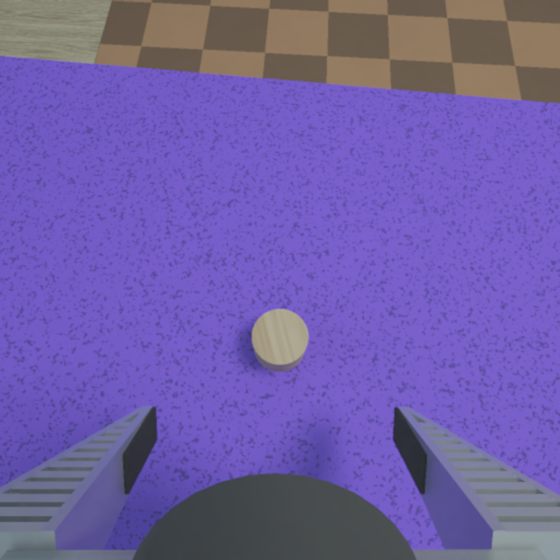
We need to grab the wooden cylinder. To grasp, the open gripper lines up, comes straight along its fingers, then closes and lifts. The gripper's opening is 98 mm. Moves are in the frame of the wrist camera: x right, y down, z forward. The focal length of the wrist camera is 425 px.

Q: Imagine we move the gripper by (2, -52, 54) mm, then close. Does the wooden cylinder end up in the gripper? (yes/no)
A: no

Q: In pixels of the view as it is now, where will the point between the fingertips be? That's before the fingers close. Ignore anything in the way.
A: (279, 293)

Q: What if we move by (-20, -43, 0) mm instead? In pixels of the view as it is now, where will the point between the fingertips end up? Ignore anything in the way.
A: (227, 318)

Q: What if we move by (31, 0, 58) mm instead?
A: (332, 387)
